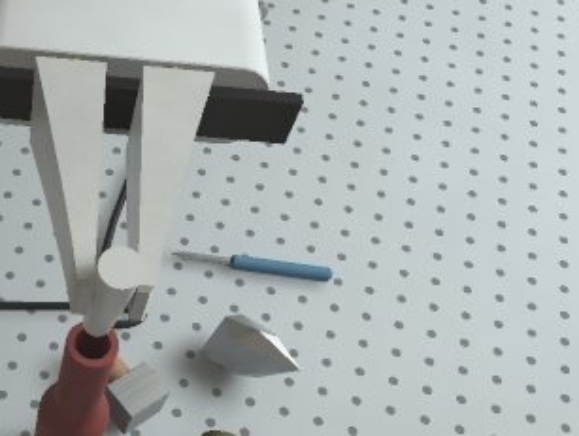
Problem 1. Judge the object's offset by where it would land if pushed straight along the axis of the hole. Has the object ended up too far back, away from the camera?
Yes

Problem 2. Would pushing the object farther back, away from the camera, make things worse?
Yes

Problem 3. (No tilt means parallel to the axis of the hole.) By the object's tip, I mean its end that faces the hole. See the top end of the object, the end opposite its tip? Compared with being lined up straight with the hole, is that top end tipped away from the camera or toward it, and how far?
Toward the camera, 9 degrees.

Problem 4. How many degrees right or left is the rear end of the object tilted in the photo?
3° right.

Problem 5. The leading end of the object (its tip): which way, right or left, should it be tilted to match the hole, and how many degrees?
Right, 3°

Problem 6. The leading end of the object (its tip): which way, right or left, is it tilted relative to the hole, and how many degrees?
Left, 3°
